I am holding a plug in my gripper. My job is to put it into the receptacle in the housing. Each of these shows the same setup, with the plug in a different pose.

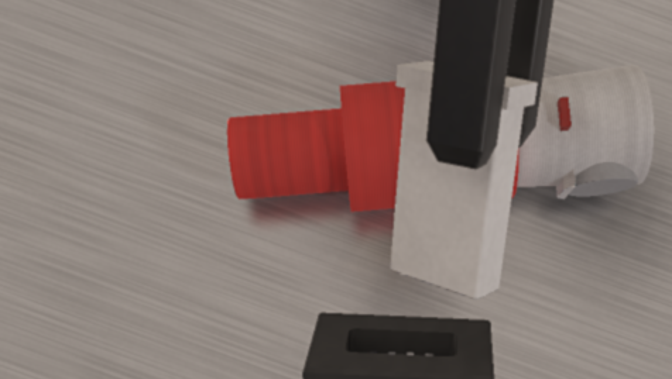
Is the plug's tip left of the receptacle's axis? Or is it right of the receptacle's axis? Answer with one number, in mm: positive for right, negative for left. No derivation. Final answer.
4.2

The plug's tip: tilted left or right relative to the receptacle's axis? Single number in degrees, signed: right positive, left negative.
-3

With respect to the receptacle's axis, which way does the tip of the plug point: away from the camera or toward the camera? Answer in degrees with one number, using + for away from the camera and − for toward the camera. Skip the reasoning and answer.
-4
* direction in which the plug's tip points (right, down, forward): [-0.08, 0.91, 0.41]

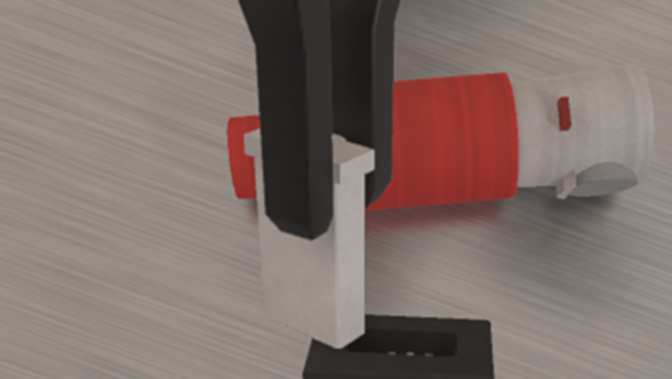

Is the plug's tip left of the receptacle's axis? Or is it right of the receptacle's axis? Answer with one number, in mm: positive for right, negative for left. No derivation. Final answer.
-9.5

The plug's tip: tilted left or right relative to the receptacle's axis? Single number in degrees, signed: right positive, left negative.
0

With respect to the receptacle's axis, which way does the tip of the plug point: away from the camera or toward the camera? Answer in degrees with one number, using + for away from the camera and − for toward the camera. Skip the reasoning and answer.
3
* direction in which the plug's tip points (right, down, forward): [-0.02, 0.85, 0.52]

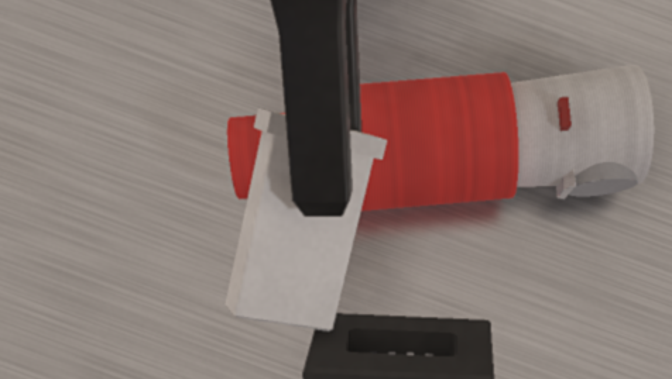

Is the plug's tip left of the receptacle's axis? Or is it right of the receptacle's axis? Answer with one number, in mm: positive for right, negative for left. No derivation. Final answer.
-13.1

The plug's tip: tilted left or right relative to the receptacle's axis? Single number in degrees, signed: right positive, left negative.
-14

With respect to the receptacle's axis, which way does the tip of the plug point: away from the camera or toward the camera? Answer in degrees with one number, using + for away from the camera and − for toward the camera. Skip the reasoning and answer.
-15
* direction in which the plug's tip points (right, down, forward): [-0.24, 0.95, 0.21]

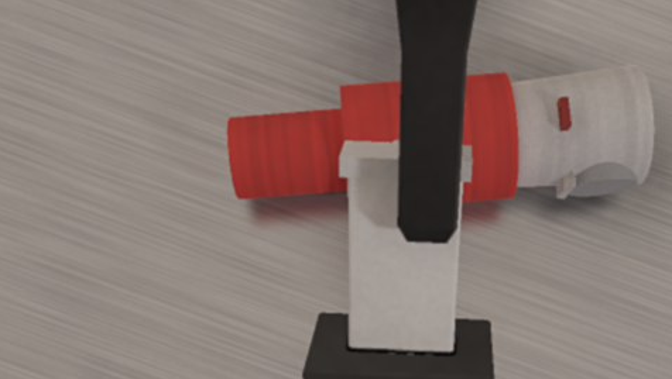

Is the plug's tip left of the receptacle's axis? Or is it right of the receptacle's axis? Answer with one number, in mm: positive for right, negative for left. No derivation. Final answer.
0.0

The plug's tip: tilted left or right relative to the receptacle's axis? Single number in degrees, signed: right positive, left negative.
0

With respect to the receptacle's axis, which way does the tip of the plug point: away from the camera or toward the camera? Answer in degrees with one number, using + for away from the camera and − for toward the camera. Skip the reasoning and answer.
0
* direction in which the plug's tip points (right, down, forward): [-0.02, 0.88, 0.47]

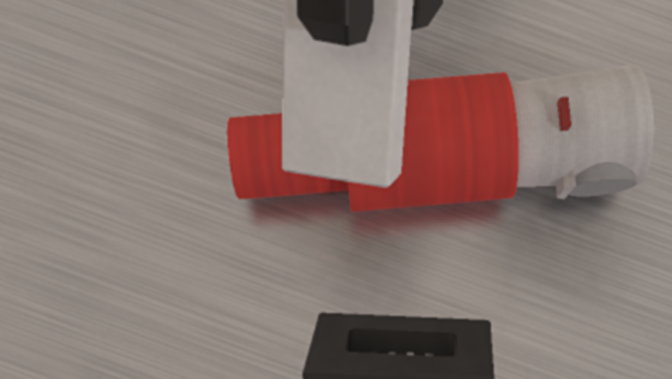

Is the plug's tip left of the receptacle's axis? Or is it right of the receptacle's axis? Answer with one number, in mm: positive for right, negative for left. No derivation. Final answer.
-6.3

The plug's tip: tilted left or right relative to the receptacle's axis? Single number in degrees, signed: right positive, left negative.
-3

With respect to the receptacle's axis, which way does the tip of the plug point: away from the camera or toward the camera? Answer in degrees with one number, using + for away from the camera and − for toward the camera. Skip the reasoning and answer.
0
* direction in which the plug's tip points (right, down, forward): [-0.07, 0.88, 0.47]

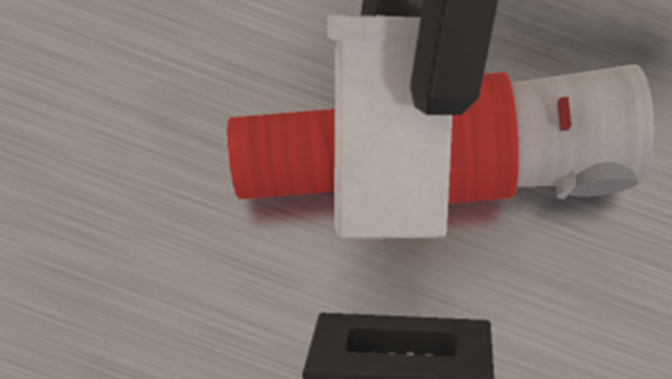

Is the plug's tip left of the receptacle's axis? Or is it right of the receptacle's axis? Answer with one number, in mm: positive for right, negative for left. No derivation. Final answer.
-1.5

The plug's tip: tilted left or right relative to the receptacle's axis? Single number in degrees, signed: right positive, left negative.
0

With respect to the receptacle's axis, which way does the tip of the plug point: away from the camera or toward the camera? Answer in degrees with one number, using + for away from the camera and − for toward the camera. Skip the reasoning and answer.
-8
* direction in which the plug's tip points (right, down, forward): [-0.03, 0.94, 0.34]

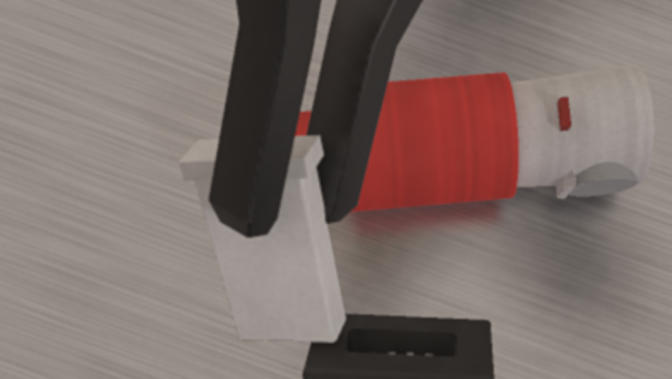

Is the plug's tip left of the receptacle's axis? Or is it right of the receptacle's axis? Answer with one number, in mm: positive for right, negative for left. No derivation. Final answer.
-11.6

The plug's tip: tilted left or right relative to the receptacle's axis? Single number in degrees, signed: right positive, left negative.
9

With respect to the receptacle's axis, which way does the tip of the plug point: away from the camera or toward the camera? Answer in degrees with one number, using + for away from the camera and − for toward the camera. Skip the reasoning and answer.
6
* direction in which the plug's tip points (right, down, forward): [0.13, 0.82, 0.56]

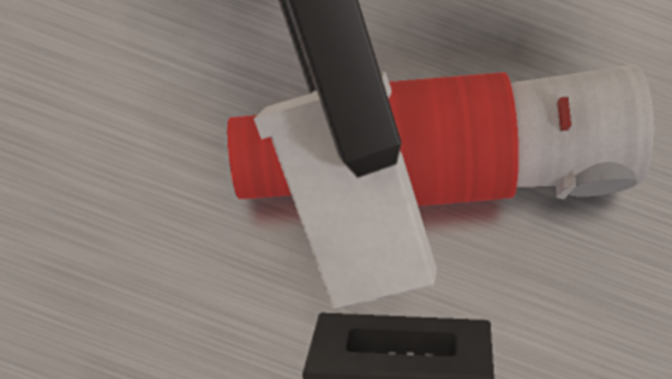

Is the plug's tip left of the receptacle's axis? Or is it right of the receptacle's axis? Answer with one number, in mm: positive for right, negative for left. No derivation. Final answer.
-1.8

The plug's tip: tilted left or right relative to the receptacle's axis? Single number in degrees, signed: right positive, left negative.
18

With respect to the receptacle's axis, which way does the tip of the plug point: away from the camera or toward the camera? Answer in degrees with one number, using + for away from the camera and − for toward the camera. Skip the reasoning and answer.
-4
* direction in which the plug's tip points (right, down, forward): [0.29, 0.87, 0.39]
